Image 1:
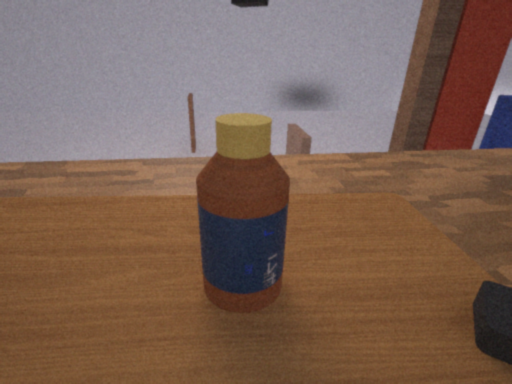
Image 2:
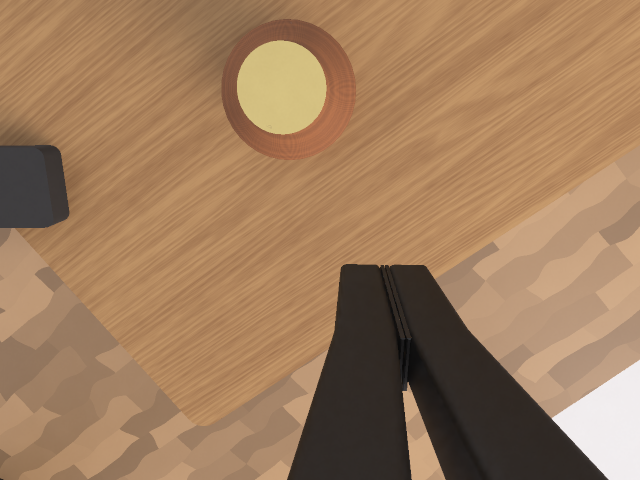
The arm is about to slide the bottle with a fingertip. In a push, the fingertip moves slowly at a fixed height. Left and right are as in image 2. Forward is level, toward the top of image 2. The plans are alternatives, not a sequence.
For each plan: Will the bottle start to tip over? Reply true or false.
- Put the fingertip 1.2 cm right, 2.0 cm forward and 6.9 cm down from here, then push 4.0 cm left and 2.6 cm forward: true
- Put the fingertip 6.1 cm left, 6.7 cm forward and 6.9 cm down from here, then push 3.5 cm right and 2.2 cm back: true
